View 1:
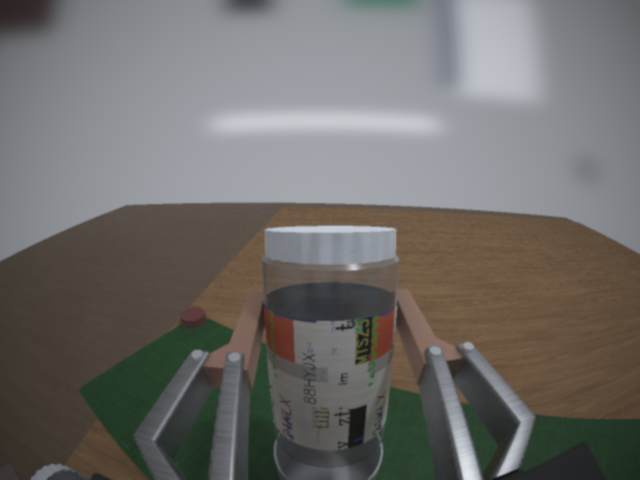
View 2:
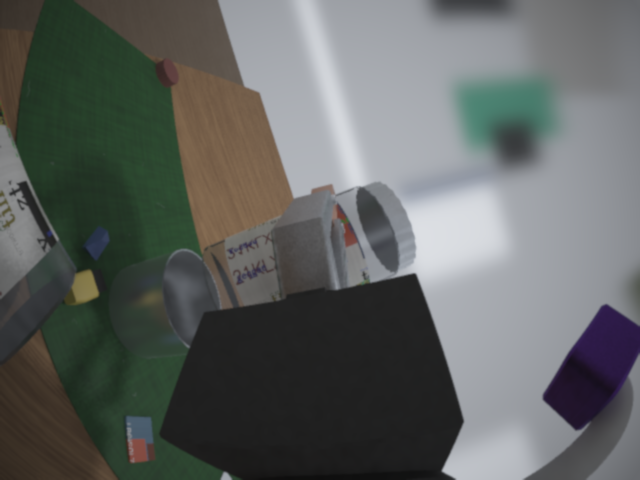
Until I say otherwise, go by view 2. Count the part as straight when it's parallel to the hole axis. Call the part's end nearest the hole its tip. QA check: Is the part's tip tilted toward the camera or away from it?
The tip is tilted 12° toward the camera.
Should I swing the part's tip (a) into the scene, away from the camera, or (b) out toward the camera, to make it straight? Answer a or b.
a
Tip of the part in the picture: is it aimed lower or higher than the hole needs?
lower
